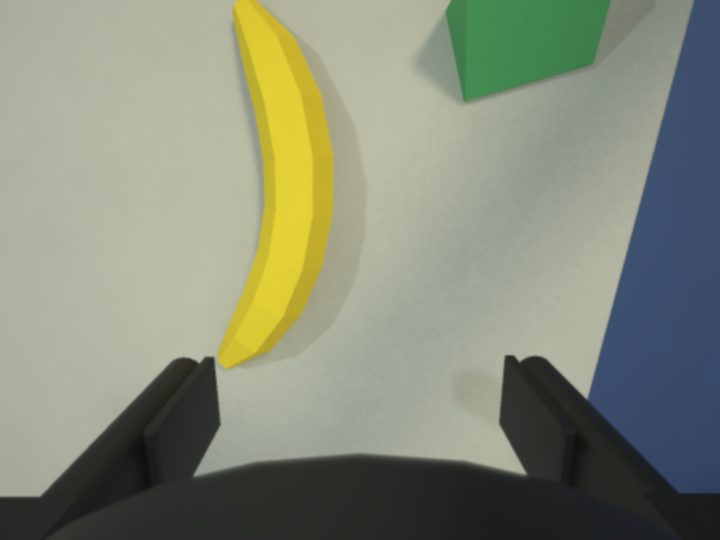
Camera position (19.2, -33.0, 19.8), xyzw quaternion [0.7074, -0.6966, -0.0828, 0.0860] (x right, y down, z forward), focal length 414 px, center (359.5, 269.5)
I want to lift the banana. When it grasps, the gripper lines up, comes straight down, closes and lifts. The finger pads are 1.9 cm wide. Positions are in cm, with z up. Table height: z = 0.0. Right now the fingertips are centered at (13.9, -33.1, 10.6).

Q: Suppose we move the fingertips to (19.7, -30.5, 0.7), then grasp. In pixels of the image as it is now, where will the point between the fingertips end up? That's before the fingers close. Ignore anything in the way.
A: (302, 156)

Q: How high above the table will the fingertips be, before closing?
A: 0.7 cm

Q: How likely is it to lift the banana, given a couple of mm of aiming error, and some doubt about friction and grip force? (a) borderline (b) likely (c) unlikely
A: b

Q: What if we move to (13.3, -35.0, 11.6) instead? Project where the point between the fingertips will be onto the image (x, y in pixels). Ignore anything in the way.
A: (441, 436)

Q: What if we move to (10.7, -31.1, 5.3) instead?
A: (307, 393)

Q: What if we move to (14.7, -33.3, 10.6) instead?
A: (369, 359)

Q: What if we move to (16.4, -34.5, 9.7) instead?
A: (417, 282)

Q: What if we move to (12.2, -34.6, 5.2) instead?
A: (397, 356)

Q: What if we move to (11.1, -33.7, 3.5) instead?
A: (373, 363)

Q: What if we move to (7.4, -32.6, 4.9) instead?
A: (346, 458)

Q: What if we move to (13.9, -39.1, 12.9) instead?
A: (672, 457)
